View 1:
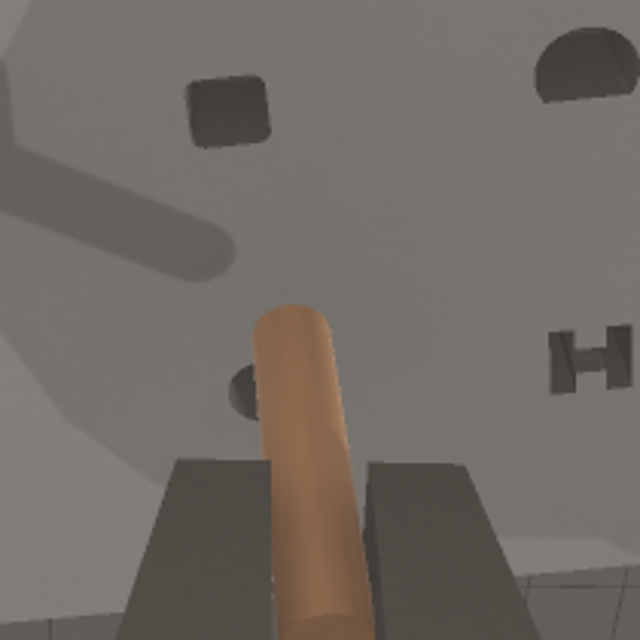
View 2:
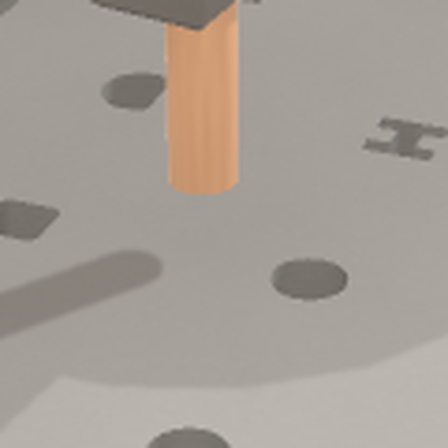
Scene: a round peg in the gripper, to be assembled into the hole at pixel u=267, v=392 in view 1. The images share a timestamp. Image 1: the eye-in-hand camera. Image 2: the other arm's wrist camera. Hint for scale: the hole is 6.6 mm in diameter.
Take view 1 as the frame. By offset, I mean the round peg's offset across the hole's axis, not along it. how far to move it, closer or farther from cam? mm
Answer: farther, 10.9 mm

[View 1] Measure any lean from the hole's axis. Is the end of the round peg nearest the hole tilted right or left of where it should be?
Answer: left

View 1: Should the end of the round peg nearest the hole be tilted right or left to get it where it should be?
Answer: right

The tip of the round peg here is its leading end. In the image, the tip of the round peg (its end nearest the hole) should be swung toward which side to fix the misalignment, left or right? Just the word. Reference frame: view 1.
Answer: right

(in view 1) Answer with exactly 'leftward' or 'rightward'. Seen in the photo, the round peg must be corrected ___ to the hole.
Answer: leftward

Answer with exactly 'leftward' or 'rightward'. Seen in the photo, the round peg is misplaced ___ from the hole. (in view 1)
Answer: rightward
